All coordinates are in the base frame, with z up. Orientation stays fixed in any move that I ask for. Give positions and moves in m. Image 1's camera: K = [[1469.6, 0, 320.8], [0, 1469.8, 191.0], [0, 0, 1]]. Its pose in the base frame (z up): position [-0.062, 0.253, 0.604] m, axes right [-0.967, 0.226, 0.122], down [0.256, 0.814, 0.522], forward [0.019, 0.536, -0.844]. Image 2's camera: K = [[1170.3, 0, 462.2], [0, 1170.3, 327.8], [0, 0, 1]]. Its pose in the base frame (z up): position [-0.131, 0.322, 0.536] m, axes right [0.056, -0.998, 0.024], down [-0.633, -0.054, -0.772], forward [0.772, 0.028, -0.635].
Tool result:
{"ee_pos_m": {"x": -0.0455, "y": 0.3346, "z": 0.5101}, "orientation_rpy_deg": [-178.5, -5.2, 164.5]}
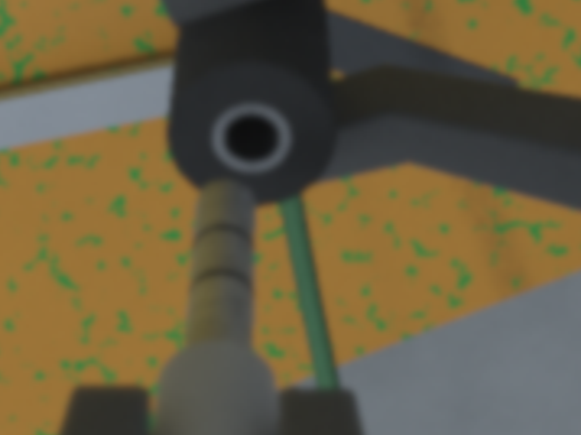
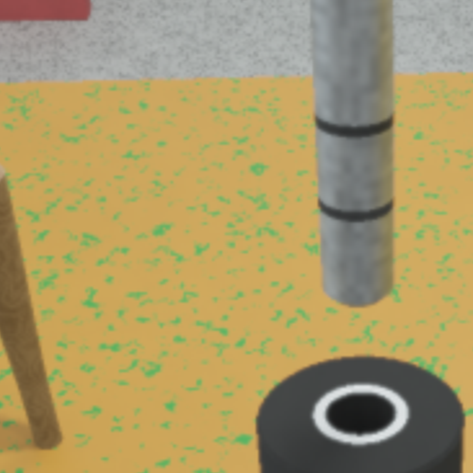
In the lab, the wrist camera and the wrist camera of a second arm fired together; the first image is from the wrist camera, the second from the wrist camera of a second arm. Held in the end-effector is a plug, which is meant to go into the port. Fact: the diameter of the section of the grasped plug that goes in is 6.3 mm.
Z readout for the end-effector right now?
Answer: 0.5101 m
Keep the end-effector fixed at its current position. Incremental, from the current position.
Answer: {"x": 0.0000, "y": 0.0000, "z": 0.0000}
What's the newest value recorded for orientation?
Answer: [-178.5, -5.2, 164.5]
